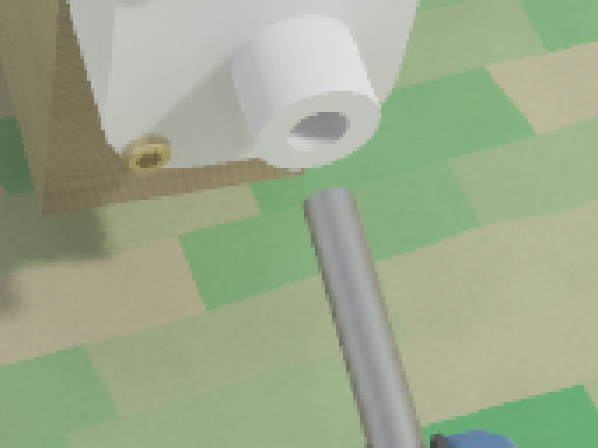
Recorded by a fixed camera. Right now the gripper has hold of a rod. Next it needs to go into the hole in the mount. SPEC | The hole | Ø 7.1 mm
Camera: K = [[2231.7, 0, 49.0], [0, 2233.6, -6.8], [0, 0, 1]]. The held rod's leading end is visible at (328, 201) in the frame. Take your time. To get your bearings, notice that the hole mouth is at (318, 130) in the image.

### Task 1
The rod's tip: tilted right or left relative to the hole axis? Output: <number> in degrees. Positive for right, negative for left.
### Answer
+4

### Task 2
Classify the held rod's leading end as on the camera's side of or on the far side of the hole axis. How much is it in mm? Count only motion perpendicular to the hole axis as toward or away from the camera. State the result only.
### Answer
Camera's side, 7.3 mm

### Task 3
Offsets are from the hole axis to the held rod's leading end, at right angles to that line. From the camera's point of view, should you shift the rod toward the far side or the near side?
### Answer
The far side
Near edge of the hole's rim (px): (312, 114)
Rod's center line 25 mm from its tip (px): (388, 416)
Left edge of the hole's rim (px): (288, 141)
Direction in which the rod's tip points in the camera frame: [-0.16, -0.79, 0.59]
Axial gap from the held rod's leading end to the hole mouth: 13.3 mm
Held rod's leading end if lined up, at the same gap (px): (354, 229)
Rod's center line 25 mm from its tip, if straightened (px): (403, 410)
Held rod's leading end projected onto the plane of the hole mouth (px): (293, 101)
